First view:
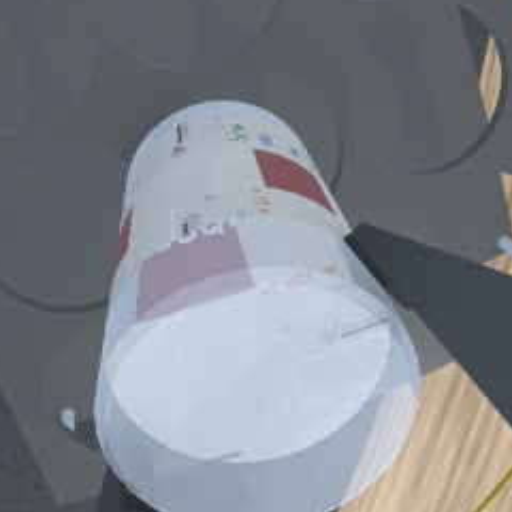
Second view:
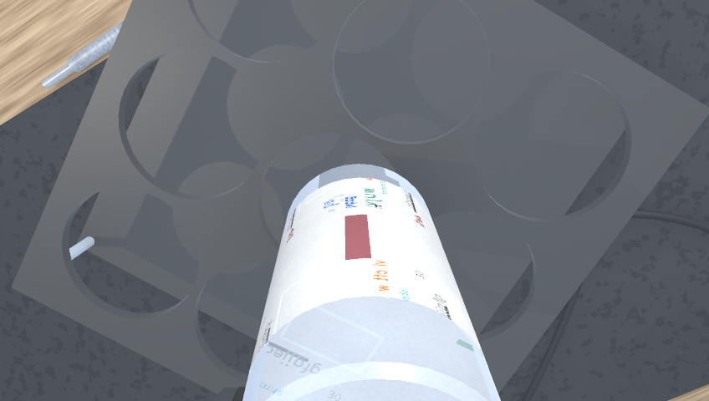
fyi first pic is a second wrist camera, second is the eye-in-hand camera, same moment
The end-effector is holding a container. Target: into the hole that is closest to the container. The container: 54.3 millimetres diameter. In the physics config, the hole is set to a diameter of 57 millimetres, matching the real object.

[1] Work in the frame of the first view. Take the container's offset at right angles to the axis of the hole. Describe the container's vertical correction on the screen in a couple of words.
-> Move it up
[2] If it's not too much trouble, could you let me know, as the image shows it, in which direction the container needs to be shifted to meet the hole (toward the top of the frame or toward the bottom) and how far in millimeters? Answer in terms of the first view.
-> Toward the top of the frame, 4.3 mm
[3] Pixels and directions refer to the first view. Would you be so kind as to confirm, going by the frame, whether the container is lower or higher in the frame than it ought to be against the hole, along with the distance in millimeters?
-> Lower, 4.3 mm
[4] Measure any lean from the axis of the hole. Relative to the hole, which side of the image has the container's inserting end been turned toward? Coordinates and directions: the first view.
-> Right
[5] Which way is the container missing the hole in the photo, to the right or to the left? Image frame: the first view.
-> It's missing it to the left.
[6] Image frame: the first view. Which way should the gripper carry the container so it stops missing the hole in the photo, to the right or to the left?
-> It should carry it to the right.
